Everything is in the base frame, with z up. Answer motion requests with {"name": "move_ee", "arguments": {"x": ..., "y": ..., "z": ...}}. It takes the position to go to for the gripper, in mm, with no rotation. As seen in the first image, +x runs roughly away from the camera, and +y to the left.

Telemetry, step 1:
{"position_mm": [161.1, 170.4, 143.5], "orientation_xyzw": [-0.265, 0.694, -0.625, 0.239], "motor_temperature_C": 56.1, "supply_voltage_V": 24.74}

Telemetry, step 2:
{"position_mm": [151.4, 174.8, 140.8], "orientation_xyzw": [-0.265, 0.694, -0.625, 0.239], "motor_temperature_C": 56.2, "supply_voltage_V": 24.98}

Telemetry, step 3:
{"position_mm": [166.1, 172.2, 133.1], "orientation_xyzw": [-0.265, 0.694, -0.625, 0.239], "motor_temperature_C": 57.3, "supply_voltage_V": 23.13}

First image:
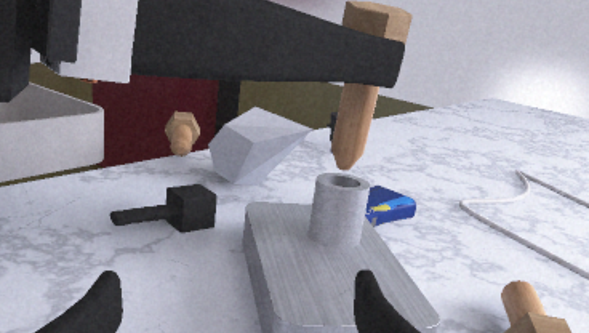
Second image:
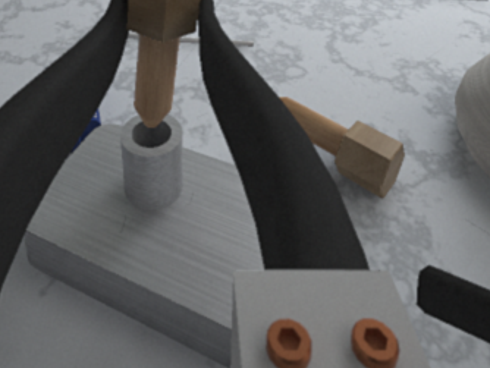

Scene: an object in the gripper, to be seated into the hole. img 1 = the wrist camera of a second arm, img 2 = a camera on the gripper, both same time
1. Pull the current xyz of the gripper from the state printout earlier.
[166.1, 172.2, 133.1]

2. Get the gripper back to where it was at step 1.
{"name": "move_ee", "arguments": {"x": 161.1, "y": 170.4, "z": 143.5}}

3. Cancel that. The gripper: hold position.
{"name": "move_ee", "arguments": {"x": 166.1, "y": 172.2, "z": 133.1}}
